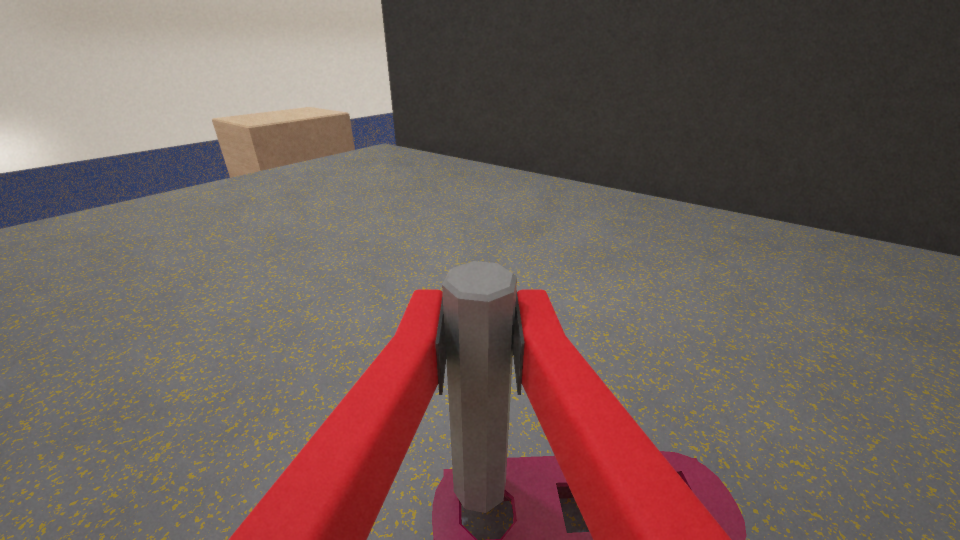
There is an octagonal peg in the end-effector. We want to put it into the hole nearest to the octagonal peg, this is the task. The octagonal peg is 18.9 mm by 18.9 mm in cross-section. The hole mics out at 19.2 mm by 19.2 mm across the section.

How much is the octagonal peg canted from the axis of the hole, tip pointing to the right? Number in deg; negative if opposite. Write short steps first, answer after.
Tip at (480, 488)
50 mm back along its center line: (480, 396)
If it were straight, that would be at (480, 396)
The difference has a component of 0.0 px to the right
At about 3.11 px/mm, that's 0.0 / 3.11 = 0.0 mm
Its upper end leans asin(0.0 / 50) = 0° that way
Answer: 0
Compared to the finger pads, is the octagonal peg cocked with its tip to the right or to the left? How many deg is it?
0 degrees
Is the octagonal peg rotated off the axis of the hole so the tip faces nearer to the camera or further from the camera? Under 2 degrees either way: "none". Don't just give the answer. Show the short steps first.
If it were straight, the octagonal peg would be seen about 31° from end-on
It's seen about 31° from end-on
Its upper end leans 31 - 31 = 0°
Answer: none
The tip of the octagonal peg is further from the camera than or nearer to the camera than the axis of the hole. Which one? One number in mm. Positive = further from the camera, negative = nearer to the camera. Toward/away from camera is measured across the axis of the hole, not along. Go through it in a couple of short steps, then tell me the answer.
Tip at (480, 488), hole at (487, 510)
Gap along the axis ≈ 2.4 mm
Pushed straight in, it lands at (480, 491)
Its miss has a component of 18.4 px further from the camera
Scale that way ≈ 2.65 px/mm
Offset = 18.4 / 2.65 = 6.9 mm
Answer: 6.9
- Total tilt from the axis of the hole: 0 degrees
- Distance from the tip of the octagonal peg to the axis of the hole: 7.5 mm
